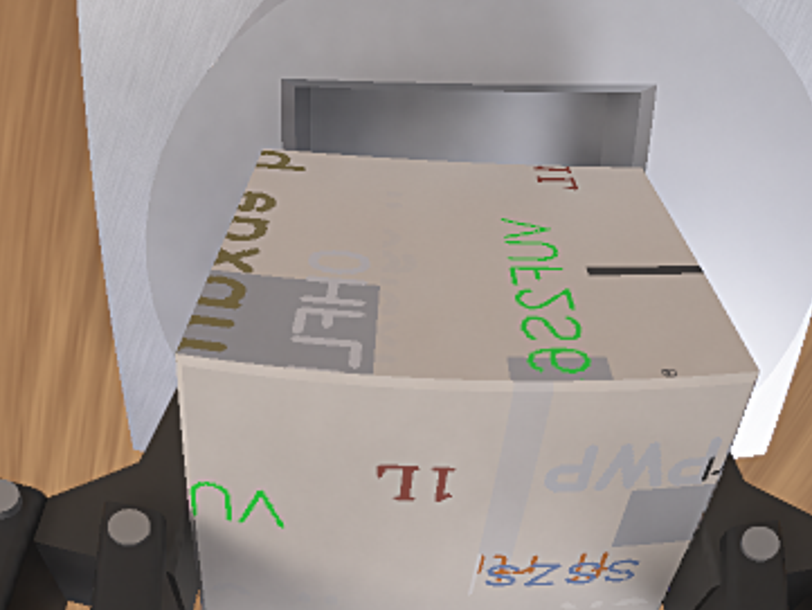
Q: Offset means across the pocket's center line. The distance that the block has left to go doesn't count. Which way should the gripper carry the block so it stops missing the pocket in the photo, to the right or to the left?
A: It should carry it to the right.
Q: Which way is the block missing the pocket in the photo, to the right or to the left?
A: It's missing it to the left.
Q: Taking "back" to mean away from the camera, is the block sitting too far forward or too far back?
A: too far back
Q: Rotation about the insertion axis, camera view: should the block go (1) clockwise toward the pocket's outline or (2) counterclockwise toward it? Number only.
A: 2
